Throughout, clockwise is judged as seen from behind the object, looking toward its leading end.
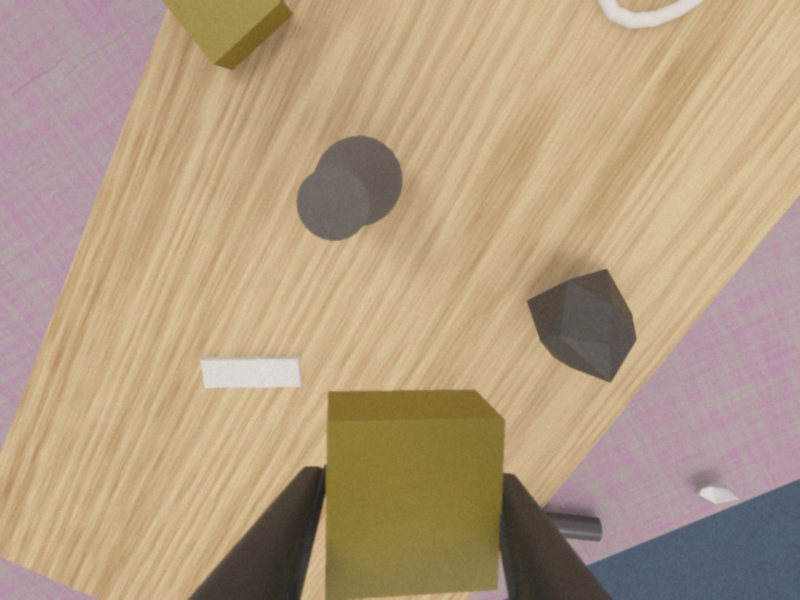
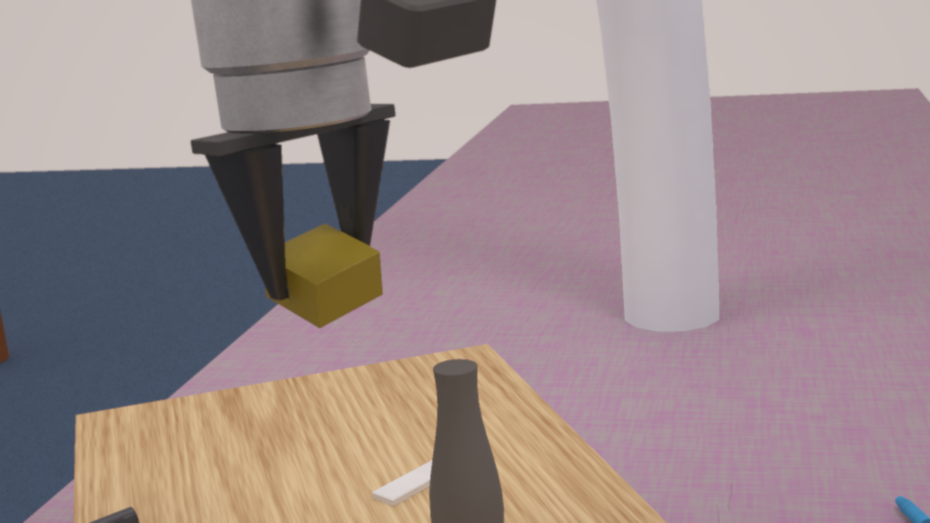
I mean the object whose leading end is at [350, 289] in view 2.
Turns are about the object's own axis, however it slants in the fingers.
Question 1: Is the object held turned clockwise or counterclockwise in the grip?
Clockwise
